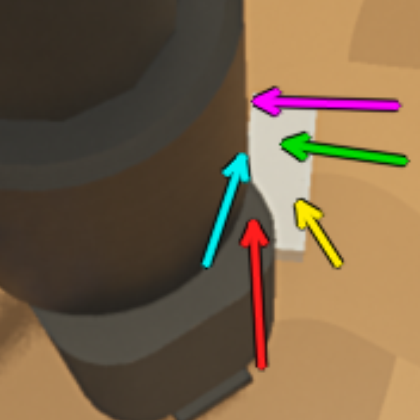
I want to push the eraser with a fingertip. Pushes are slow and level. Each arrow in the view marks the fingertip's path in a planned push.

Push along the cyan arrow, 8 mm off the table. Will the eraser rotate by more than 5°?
No.
